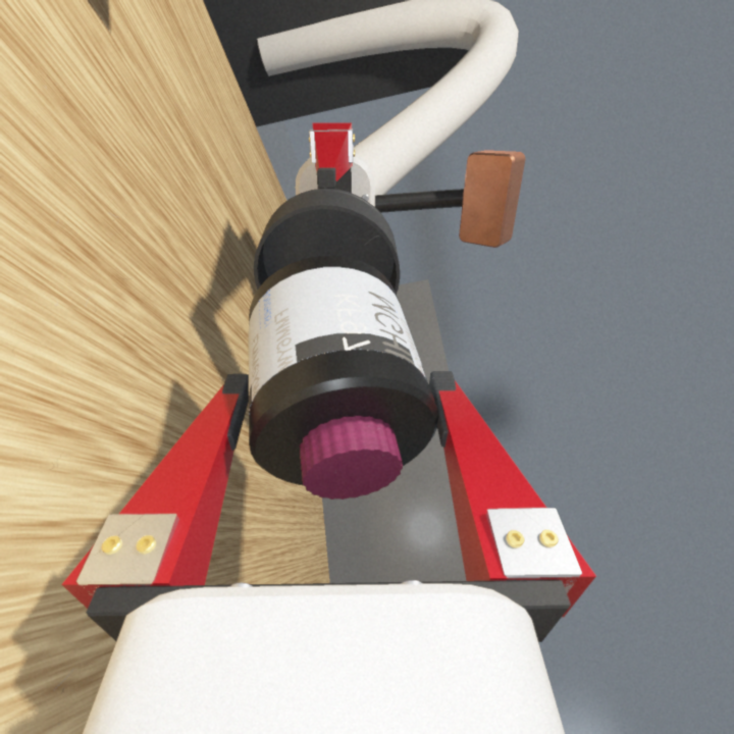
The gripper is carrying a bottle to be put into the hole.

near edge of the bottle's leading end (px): (332, 257)
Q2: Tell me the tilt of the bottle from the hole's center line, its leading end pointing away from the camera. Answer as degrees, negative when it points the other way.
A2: -7
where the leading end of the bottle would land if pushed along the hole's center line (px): (327, 284)
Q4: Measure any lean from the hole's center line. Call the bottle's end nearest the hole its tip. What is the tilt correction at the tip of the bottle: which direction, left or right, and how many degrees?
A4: Right, 10°
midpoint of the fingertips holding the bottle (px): (340, 379)
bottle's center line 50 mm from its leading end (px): (341, 407)
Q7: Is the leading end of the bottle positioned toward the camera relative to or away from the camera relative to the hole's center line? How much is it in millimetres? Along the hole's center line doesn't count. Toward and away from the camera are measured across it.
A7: away, 3.5 mm
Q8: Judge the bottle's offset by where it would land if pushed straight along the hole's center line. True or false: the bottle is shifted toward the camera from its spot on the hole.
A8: False
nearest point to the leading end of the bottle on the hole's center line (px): (324, 310)
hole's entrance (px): (327, 278)
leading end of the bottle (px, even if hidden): (324, 316)
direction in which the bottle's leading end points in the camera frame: [-0.17, -0.74, 0.65]
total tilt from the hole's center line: 12°
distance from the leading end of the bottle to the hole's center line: 3.5 mm
